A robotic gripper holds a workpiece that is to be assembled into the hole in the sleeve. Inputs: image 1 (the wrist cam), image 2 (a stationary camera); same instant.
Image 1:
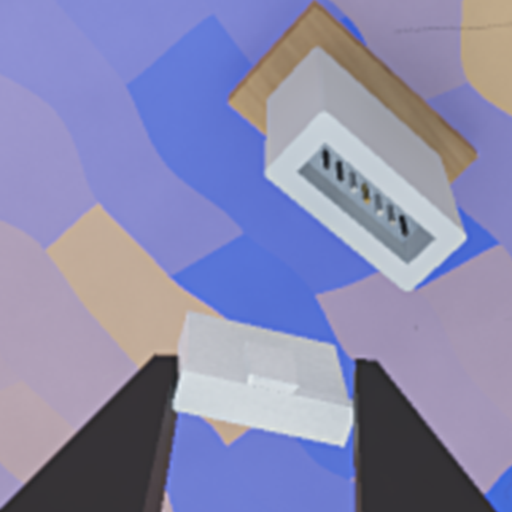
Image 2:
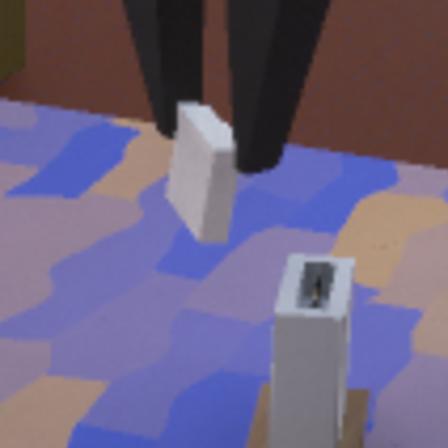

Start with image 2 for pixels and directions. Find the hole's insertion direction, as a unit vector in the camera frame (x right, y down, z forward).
[-0.09, 0.95, 0.29]
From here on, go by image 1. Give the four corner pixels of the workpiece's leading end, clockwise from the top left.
x=187, y=309, x=334, y=344, x=323, y=375, x=178, y=342
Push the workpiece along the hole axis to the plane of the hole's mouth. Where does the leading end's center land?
x=258, y=305
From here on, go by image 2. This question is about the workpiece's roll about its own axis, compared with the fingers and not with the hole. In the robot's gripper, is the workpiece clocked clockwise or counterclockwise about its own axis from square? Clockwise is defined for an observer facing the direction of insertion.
clockwise
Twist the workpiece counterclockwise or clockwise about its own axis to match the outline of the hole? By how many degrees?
24.7° clockwise
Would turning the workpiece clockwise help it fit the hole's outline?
Yes.
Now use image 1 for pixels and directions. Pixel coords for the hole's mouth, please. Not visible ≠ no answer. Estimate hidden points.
x=367, y=205
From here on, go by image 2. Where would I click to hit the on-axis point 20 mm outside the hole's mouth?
x=322, y=179
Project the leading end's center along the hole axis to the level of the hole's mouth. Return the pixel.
x=193, y=274
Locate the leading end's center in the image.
x=195, y=220
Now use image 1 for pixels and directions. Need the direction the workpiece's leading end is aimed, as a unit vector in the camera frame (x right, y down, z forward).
[-0.11, -0.46, 0.88]
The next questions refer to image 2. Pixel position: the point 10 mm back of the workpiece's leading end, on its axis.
x=204, y=167
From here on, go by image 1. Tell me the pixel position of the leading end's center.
x=257, y=343
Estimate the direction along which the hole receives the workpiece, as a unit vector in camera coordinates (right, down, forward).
[-0.04, -0.53, 0.84]
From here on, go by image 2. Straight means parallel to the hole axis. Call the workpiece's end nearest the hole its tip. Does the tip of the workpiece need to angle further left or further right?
Further right
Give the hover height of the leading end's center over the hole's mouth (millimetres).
10
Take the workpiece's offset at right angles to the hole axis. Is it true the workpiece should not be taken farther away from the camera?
Yes
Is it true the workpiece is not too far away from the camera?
No
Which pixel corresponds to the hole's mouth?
x=316, y=285
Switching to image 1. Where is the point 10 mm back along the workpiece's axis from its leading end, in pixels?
x=261, y=378
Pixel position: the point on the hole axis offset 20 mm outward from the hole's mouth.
x=379, y=276
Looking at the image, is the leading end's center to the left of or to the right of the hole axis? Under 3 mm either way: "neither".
left
